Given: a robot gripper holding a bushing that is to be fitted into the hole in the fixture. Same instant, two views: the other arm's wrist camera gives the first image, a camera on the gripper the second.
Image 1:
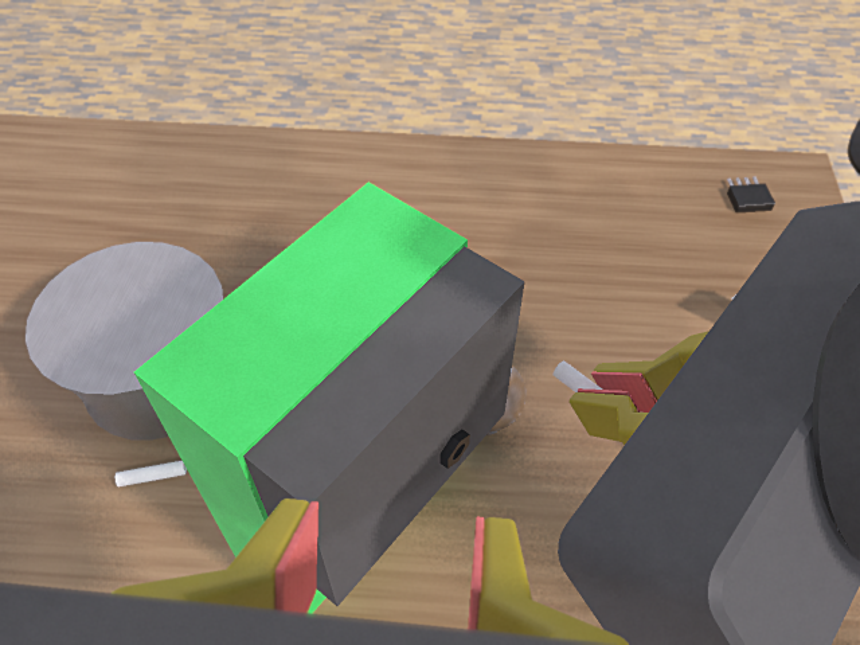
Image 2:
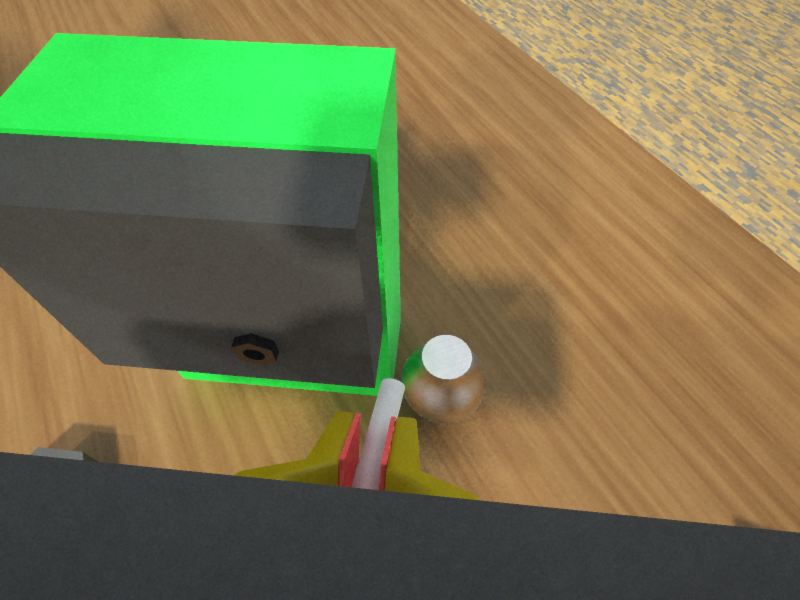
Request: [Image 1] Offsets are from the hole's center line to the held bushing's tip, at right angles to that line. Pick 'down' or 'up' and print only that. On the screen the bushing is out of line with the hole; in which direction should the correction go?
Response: down
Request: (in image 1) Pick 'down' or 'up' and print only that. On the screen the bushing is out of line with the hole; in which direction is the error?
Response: up
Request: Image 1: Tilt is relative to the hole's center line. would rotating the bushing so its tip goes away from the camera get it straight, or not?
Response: no
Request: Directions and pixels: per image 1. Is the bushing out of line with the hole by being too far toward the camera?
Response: No
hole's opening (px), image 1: (458, 451)
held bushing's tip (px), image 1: (559, 368)
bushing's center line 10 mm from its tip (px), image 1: (581, 385)
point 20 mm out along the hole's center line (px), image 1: (507, 486)
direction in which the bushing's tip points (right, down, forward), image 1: [-0.69, -0.55, 0.47]
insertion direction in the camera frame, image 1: [-0.78, -0.51, 0.37]
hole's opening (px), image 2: (254, 354)
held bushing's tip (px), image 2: (393, 384)
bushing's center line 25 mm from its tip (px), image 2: (367, 478)
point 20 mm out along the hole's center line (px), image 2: (235, 419)
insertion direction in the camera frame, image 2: [0.10, -0.83, 0.55]
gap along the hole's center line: 10.5 mm
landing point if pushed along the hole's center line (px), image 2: (397, 349)
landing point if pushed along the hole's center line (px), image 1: (534, 352)
